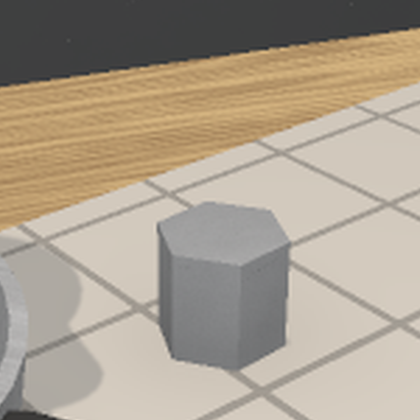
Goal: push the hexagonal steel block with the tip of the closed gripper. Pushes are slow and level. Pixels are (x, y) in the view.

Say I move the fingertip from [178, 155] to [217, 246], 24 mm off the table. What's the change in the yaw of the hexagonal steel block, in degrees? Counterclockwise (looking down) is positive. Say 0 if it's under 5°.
0
